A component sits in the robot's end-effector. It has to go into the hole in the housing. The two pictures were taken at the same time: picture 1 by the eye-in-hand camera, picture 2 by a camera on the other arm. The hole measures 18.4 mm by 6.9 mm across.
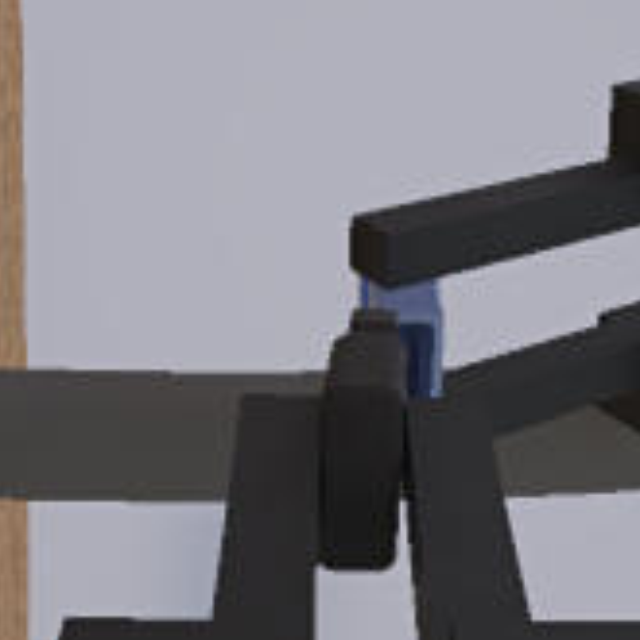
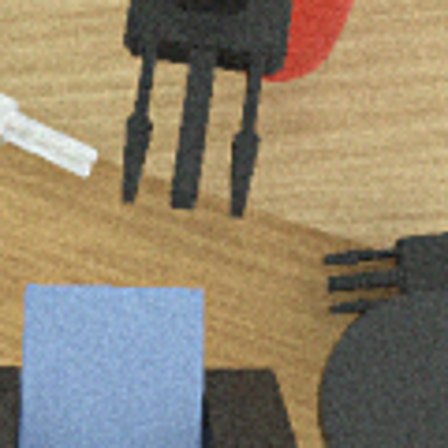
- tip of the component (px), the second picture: (182, 203)
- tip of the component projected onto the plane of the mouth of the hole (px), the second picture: (180, 303)
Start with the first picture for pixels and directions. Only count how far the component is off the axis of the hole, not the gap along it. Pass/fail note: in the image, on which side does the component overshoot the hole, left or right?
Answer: Left
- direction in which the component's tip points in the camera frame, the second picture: [-0.13, 0.93, -0.34]
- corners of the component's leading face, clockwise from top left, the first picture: (351, 307), (397, 309), (392, 422), (347, 420)
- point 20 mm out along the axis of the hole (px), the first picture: (418, 445)
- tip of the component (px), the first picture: (372, 365)
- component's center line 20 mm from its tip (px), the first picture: (366, 414)
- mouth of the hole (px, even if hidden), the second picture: (115, 293)
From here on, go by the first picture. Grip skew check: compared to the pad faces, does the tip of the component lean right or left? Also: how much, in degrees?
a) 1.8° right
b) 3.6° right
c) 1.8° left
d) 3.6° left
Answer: b
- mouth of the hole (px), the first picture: (408, 381)
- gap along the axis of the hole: 12.8 mm
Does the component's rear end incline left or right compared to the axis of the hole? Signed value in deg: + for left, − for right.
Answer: 3.8
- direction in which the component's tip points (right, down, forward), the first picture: [-0.02, -0.19, 0.98]
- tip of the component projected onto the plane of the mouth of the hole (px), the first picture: (367, 328)
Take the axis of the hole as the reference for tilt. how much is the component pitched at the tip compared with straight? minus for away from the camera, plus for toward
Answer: -7.6°
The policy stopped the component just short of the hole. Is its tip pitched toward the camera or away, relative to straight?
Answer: Its tip is pitched away from the camera.
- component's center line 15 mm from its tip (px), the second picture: (197, 96)
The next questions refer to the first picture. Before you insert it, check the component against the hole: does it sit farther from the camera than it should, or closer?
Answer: Closer
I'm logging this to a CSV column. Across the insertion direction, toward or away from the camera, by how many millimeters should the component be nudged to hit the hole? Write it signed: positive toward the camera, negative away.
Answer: -9.2
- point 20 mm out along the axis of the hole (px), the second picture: (119, 134)
